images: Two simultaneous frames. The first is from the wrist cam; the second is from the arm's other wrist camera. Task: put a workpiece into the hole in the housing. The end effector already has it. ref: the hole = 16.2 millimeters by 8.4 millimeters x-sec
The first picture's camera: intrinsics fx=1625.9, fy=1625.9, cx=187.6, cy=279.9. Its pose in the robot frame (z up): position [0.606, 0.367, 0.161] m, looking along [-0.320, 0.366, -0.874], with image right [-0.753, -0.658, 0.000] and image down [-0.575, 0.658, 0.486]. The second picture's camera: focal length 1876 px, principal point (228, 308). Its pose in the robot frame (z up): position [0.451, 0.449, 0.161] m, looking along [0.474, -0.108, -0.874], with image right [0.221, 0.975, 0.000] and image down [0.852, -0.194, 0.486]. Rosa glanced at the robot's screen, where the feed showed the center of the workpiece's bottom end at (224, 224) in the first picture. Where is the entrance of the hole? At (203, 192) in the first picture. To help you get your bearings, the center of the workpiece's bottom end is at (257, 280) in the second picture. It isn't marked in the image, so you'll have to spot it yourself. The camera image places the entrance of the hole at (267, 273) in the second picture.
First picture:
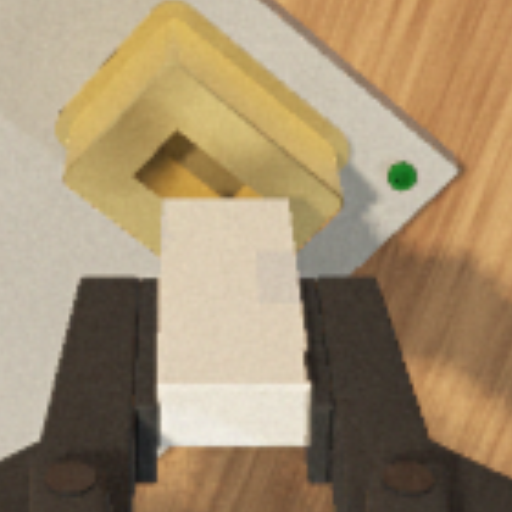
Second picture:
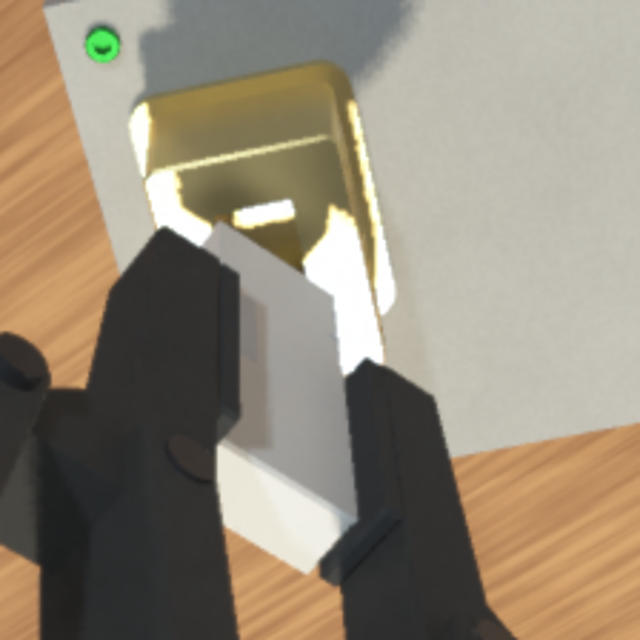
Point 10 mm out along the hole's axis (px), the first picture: (204, 229)
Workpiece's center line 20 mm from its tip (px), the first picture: (228, 307)
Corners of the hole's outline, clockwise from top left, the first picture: (176, 129), (274, 207), (229, 252), (132, 176)
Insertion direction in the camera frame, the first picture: [0.00, -0.49, 0.87]
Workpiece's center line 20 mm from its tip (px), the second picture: (260, 378)
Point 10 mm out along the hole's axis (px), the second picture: (269, 318)
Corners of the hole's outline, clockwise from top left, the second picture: (213, 216), (290, 200), (320, 328), (246, 343)
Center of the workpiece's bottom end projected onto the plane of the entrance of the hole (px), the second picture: (256, 253)
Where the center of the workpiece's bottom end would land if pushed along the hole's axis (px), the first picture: (223, 201)

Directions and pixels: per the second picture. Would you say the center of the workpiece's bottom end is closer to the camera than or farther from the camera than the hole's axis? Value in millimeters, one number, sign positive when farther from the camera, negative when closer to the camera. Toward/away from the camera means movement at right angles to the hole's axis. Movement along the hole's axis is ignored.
-2.6

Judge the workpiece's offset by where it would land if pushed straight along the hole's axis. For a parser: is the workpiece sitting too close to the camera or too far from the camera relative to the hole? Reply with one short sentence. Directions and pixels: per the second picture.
It is too close to the camera.

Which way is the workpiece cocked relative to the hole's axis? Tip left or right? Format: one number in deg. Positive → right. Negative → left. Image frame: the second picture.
0

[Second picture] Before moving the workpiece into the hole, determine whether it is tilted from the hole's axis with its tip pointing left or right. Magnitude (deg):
0 degrees

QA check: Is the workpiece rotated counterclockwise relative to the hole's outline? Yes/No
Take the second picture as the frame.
Yes

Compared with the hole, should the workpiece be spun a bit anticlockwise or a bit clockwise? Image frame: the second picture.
clockwise

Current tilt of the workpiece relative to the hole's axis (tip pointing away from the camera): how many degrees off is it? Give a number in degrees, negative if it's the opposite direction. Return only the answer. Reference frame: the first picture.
0
